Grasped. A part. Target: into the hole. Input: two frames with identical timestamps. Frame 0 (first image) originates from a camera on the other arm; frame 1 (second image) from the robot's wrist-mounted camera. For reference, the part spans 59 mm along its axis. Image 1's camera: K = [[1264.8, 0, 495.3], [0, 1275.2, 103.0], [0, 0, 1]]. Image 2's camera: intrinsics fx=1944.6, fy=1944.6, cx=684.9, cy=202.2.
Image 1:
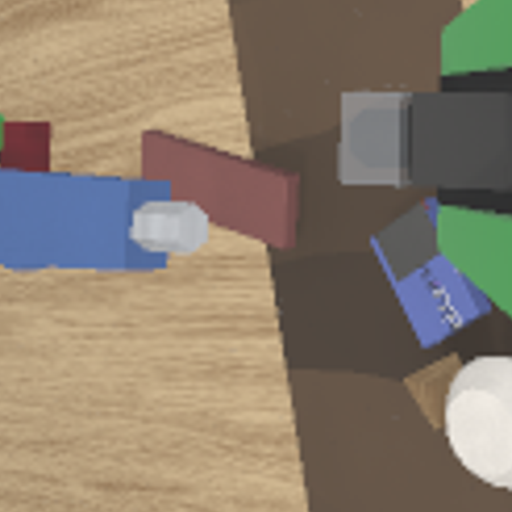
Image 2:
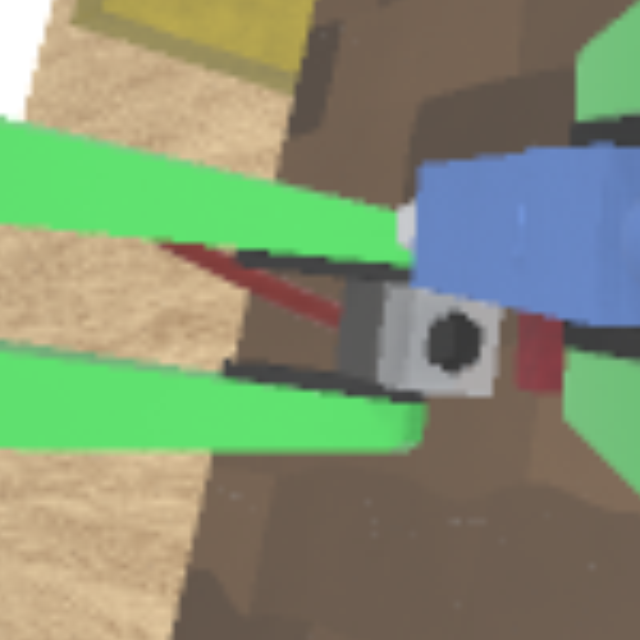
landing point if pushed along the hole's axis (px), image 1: [303, 236]
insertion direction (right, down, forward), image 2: [-0.48, -0.01, 0.88]
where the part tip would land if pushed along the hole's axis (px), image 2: [362, 223]
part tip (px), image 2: [422, 226]

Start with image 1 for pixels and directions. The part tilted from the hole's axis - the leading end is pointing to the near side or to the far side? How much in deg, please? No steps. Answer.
0 degrees
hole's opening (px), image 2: [454, 342]
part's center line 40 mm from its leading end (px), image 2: [613, 236]

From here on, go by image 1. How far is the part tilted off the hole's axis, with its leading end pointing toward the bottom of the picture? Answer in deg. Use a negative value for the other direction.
0
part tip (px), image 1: [193, 228]
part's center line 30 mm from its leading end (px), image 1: [25, 216]
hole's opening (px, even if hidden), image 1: [365, 138]
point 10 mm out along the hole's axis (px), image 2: [492, 349]

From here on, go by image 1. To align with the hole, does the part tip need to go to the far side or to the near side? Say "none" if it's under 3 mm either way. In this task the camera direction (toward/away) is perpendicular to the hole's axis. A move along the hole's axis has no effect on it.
far side

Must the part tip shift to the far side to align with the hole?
yes
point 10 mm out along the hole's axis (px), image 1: [300, 137]
